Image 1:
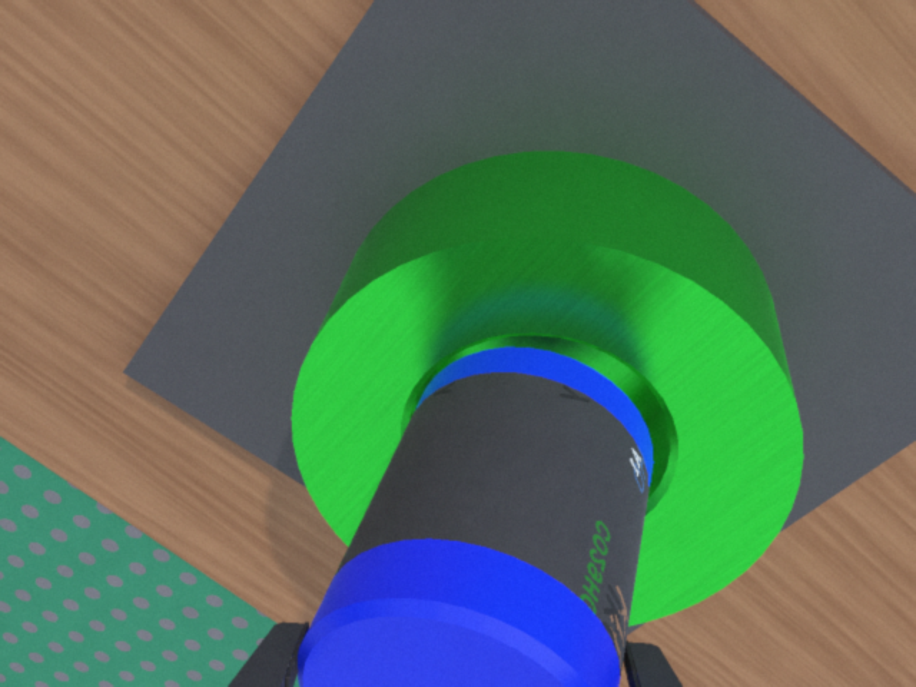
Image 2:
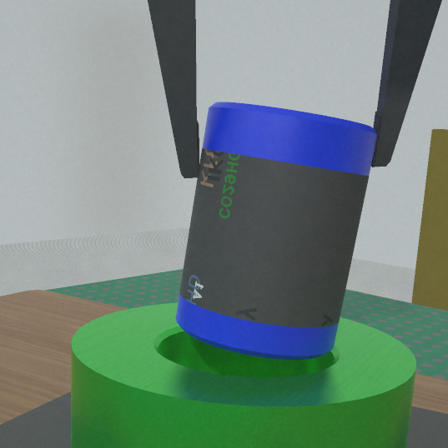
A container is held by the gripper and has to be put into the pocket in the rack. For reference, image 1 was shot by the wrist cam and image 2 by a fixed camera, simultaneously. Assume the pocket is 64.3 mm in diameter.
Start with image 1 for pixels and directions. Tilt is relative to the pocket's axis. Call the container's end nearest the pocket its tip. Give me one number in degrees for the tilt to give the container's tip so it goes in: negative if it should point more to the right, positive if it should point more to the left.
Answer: +6.6°
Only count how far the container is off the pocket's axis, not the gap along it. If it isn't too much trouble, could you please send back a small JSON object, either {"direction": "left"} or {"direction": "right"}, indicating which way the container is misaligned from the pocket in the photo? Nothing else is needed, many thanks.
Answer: {"direction": "left"}
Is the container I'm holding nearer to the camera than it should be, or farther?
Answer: It's nearer than it should be.
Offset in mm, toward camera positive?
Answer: 7 mm
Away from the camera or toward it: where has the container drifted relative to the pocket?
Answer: Toward it
